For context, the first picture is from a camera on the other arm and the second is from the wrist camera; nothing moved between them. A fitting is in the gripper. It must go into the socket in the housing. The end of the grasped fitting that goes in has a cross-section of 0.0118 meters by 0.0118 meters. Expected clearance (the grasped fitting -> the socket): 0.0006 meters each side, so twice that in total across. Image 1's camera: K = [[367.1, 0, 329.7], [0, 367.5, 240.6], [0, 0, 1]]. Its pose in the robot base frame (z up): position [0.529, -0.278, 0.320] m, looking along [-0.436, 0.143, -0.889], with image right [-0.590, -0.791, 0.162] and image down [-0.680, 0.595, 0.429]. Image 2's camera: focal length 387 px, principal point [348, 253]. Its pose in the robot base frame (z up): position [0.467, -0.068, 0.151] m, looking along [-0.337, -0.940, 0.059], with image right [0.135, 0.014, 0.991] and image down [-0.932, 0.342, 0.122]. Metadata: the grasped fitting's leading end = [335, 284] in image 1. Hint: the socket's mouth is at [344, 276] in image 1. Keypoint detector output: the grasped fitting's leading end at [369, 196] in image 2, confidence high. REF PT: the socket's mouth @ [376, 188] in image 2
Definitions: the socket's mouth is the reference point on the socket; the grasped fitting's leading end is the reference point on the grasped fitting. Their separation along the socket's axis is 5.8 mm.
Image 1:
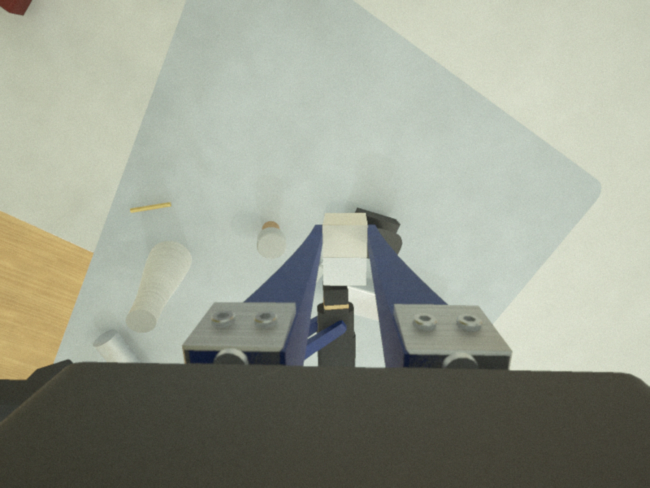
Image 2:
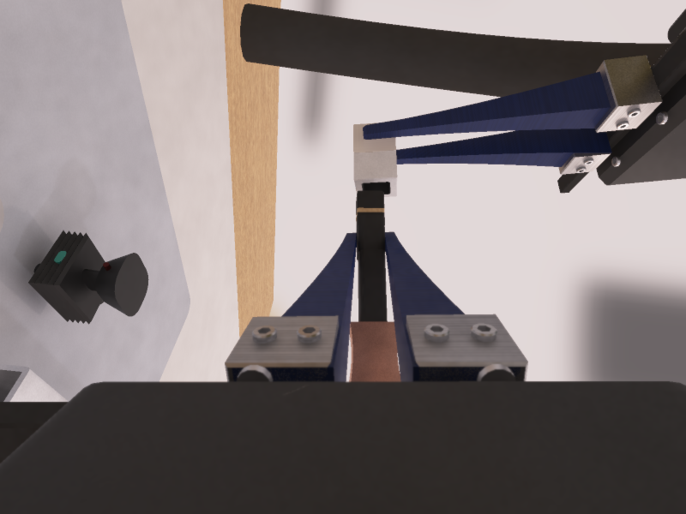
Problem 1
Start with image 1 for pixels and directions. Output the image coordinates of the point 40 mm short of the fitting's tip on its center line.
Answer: [336, 352]

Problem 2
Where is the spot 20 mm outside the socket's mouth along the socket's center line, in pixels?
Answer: [344, 312]

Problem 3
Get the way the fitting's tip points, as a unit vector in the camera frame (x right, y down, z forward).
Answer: [-0.02, -0.94, -0.34]

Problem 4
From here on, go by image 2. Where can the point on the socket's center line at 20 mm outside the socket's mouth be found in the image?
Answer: [377, 229]

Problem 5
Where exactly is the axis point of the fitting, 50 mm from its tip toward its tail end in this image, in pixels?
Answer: [371, 306]

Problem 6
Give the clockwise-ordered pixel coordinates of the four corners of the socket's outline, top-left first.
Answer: [361, 183], [390, 181], [390, 194], [363, 195]

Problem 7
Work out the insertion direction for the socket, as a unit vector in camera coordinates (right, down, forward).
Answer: [0.00, -0.96, 0.29]

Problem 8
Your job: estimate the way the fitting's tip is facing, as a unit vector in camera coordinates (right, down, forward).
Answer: [0.00, -0.96, 0.28]

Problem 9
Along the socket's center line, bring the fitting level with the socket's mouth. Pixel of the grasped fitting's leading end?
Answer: [369, 184]

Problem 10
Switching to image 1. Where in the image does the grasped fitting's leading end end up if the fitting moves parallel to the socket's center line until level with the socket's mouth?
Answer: [335, 273]

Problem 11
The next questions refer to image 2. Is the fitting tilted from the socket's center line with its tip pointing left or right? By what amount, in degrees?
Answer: 0 deg

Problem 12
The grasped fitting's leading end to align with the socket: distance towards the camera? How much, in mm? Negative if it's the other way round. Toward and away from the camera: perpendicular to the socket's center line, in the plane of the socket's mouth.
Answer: -4.6

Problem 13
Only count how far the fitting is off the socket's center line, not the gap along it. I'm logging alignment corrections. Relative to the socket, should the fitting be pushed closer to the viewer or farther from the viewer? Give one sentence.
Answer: It should be pushed farther from the viewer.

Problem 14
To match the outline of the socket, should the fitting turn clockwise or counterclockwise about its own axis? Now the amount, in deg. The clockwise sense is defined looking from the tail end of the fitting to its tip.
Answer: Counterclockwise, 8 deg

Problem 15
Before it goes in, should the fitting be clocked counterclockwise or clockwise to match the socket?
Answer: counterclockwise

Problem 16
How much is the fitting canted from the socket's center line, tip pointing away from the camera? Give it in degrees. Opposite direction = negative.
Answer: -1

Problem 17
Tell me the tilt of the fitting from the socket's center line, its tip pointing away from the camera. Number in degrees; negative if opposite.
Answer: -1
